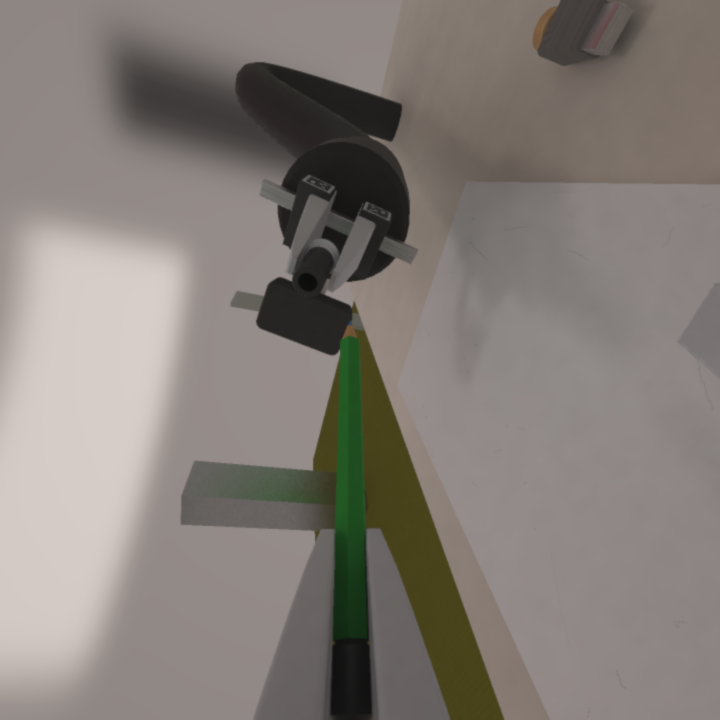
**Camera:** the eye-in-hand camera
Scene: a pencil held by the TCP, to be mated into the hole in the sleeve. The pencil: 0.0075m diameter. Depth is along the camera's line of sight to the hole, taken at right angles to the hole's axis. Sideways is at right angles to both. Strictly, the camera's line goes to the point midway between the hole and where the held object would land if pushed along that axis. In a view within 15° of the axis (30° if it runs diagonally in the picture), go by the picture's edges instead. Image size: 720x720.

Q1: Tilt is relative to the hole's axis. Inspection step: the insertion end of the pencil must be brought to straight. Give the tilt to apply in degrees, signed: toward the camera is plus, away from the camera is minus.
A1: -3.3°

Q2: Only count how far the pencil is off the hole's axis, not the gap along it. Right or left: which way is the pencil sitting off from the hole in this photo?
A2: right

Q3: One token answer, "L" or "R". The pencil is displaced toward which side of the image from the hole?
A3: R

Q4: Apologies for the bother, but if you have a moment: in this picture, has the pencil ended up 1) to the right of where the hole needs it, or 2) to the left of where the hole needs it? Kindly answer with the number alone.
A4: 1

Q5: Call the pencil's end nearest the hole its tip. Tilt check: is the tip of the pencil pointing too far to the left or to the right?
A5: left

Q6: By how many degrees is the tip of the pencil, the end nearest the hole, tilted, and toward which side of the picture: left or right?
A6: 10.2° to the left

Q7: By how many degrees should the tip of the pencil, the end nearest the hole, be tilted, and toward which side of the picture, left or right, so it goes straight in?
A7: 10.2° to the right

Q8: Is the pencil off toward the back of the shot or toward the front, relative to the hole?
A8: Toward the back

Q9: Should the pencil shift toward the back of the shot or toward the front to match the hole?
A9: Toward the front
